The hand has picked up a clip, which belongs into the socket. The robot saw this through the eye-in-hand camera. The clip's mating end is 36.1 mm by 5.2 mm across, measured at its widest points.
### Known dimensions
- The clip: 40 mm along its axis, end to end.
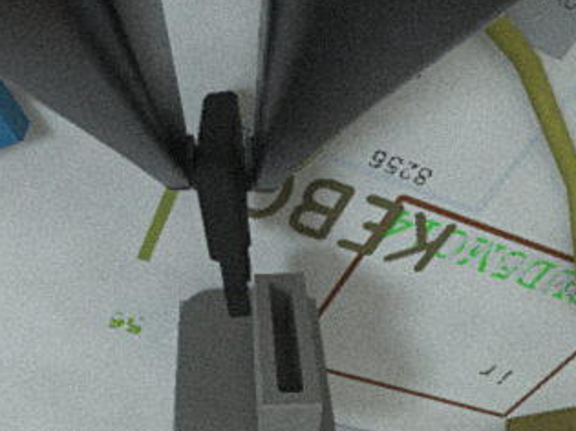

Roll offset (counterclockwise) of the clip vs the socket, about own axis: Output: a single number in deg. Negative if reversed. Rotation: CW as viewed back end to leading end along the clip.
-2
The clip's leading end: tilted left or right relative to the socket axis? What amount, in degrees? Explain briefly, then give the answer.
Leading end at (241, 275)
30 mm back along its center line: (223, 166)
If it were straight, that would be at (241, 173)
The difference has a component of 18.7 px left
At about 4.56 px/mm, that's 18.7 / 4.56 = 4.1 mm
Its back end leans asin(4.1 / 30) = 8° that way, so its leading end points right
Final answer: 8° right
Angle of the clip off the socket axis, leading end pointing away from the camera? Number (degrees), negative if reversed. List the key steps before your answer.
If it were straight, the clip would be seen about 48° from end-on
It's seen about 55° from end-on
Its back end leans 55 - 48 = 7° away from the camera, so its leading end points toward the camera
Final answer: -7
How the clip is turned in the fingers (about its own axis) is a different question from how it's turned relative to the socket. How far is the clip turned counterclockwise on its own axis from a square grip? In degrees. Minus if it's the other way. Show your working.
Across its leading end, its midline runs from (230, 276) to (251, 274)
Square in the fingers, that would run from (230, 276) to (251, 274)
So it's rolled about 0°
Final answer: 0
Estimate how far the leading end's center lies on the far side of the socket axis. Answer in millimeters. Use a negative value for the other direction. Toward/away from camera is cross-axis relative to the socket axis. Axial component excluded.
10.8
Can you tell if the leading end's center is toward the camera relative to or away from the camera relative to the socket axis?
Away
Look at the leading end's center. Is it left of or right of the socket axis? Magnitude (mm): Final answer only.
11.4 mm left
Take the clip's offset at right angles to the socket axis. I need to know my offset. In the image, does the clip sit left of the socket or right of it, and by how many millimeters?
Left of it, 11.4 mm
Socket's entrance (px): (284, 332)
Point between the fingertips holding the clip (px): (222, 180)
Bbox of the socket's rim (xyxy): [268, 281, 304, 392]
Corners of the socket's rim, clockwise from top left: (268, 282), (291, 281), (304, 392), (277, 392)
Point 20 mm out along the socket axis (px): (289, 272)
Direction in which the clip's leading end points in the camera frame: [0.11, 0.79, 0.61]
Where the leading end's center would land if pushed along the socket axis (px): (240, 300)
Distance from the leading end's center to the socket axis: 15.7 mm
